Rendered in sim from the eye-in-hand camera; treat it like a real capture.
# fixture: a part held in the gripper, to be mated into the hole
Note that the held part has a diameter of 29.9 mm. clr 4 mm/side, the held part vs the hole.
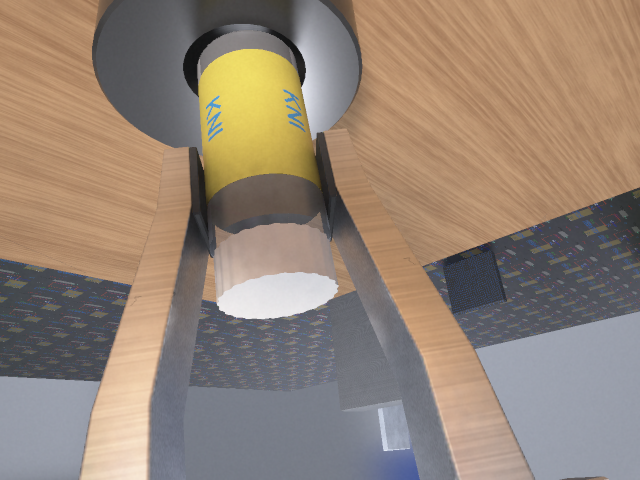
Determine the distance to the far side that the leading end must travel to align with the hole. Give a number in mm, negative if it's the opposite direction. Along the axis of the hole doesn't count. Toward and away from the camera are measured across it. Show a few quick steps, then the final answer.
Leading end at (247, 67), hole at (245, 73)
Gap along the axis ≈ 1.3 mm
Pushed straight in, it lands at (247, 64)
Its miss has a component of 9.8 px to the near side
Scale that way ≈ 2.4 px/mm
Offset = 9.8 / 2.4 = 4.1 mm
Answer: 4.1
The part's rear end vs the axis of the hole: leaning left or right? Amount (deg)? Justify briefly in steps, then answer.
Leading end at (247, 67)
50 mm back along its center line: (266, 205)
If it were straight, that would be at (252, 210)
The difference has a component of 13.7 px right
At about 3.88 px/mm, that's 13.7 / 3.88 = 3.5 mm
Its rear end leans asin(3.5 / 50) = 4° that way, so its leading end points left
Answer: right, 4°
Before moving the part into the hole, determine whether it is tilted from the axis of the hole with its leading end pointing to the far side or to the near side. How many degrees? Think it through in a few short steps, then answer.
Leading end at (247, 67)
50 mm back along its center line: (266, 205)
If it were straight, that would be at (252, 210)
The difference has a component of 4.5 px to the near side
At about 1.88 px/mm, that's 4.5 / 1.88 = 2.4 mm
Its rear end leans asin(2.4 / 50) = 3° that way, so its leading end points to the far side
Answer: far side, 3°
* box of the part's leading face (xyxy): [204, 31, 289, 97]
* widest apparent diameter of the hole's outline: 123 px
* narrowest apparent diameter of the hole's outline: 89 px
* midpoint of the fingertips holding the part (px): (260, 167)
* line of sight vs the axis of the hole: 46°
